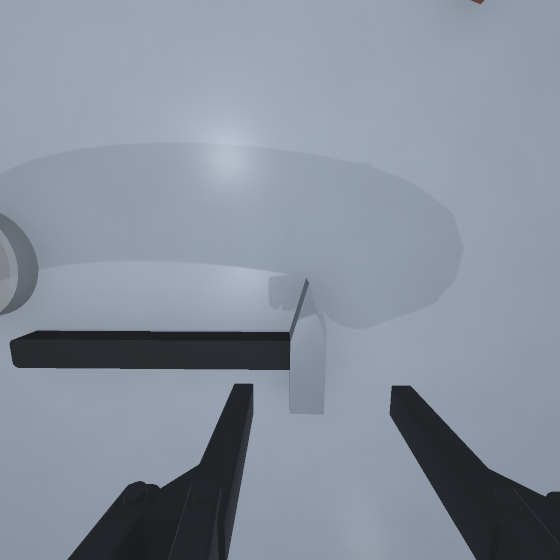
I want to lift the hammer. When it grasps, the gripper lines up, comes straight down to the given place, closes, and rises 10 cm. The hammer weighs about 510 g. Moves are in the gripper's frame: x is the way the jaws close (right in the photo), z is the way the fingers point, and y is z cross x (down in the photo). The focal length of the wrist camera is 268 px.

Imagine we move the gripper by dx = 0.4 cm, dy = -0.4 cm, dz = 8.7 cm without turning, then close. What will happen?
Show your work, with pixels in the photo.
Open fingertips: (273, 321) and (349, 322)
Their height above the table: 3.1 cm
Way in: clear.
Between the pads: nothing. They close 0.4 cm short of it.
Answer: The fingers miss it, and close on air.

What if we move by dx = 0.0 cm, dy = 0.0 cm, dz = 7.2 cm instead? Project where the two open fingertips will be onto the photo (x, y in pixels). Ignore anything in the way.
(265, 334) and (347, 335)

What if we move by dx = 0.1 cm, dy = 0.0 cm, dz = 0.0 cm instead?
(257, 399) and (394, 401)

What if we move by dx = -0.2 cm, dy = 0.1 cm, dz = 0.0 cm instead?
(247, 399) and (384, 401)
